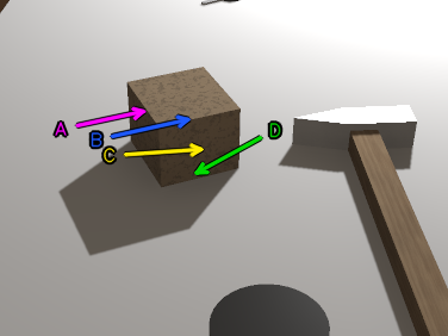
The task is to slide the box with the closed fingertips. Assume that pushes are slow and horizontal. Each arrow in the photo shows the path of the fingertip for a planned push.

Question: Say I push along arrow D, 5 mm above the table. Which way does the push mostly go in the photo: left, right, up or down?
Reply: left

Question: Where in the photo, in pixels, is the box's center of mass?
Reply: [183, 125]

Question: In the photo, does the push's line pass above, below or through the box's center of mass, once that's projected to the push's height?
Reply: Below it

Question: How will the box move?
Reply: It slides, and turns clockwise by about 45° (seen from above).
